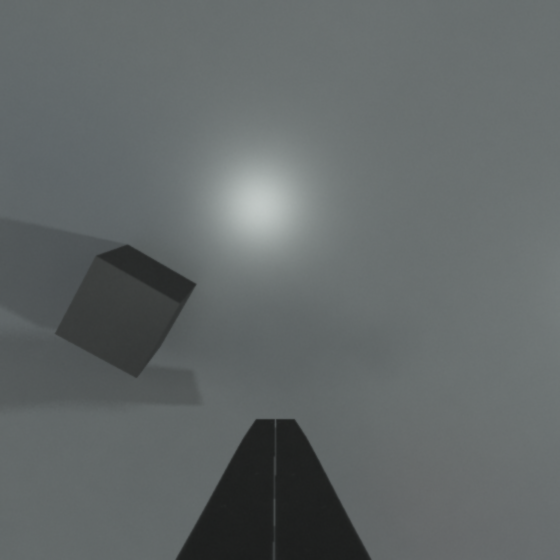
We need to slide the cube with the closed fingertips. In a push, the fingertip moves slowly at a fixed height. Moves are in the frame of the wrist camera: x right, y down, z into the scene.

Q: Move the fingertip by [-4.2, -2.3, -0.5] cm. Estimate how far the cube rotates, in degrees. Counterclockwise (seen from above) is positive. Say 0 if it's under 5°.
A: -33

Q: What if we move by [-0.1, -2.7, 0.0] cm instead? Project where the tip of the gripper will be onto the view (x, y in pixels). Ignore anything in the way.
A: [271, 342]
